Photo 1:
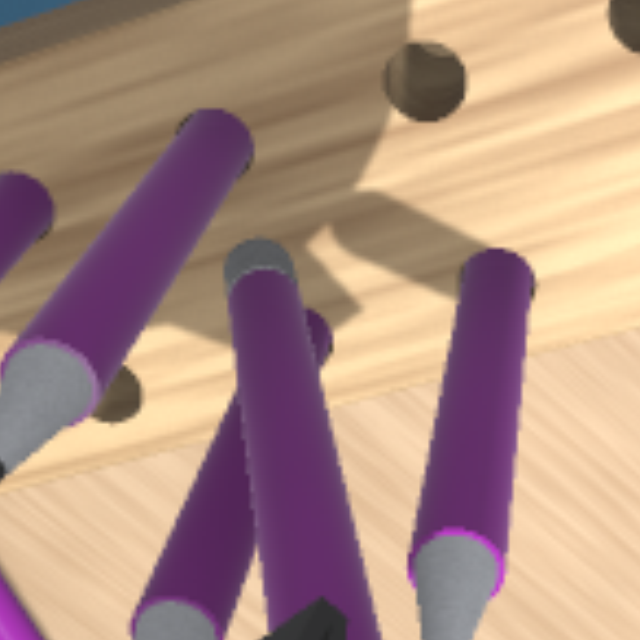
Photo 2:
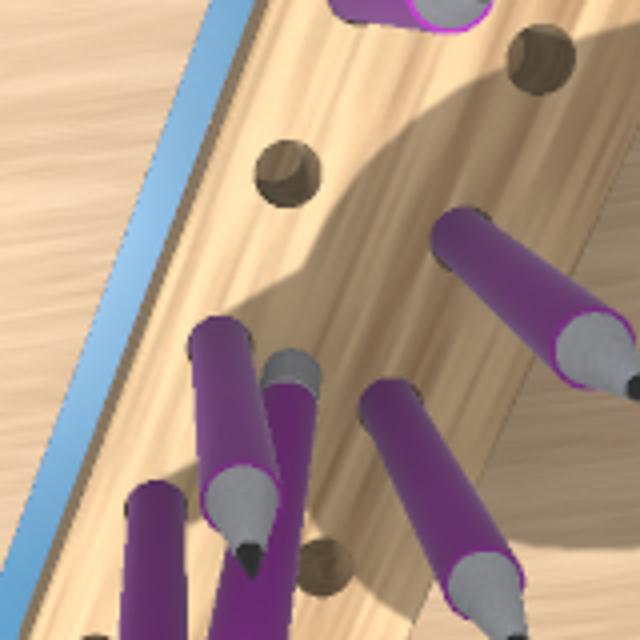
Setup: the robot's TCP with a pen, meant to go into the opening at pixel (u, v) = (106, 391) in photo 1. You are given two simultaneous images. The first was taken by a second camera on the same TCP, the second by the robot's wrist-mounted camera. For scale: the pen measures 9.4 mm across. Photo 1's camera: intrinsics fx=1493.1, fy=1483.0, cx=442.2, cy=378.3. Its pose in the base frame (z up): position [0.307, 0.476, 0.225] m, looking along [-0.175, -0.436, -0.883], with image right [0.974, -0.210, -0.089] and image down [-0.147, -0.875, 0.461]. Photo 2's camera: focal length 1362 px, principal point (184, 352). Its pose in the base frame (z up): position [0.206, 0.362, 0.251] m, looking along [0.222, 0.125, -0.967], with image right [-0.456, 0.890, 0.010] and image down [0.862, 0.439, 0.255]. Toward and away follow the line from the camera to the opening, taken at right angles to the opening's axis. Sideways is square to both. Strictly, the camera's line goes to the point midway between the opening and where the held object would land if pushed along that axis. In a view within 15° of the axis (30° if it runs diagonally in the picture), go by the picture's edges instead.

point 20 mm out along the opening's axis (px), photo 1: (63, 462)

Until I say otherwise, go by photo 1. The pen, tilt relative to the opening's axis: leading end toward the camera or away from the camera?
away

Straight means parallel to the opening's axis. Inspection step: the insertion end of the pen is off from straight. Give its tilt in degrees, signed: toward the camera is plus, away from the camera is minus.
-9°
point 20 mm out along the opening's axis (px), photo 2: (300, 192)
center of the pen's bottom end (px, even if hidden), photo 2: (292, 372)
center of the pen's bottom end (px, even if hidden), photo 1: (258, 267)
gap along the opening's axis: 1.1 mm
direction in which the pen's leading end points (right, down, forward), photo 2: [0.15, -0.45, 0.88]
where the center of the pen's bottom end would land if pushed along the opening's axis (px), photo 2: (291, 370)

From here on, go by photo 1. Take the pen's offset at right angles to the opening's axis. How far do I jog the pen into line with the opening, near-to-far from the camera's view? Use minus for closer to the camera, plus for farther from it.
+29.8 mm

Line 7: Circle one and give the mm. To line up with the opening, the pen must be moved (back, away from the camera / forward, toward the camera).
Back, away from the camera, 29.8 mm
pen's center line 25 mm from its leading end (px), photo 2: (278, 453)

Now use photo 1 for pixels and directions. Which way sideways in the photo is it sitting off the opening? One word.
right

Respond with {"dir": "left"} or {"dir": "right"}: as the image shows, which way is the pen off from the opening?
{"dir": "right"}
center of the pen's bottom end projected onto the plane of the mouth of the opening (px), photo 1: (259, 264)

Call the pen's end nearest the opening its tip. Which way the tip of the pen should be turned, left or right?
It should be turned to the right.

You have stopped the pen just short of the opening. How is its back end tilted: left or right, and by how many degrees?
Right, 13°
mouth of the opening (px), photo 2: (288, 174)
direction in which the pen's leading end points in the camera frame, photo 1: [-0.18, -0.44, 0.88]
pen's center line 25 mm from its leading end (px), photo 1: (272, 345)
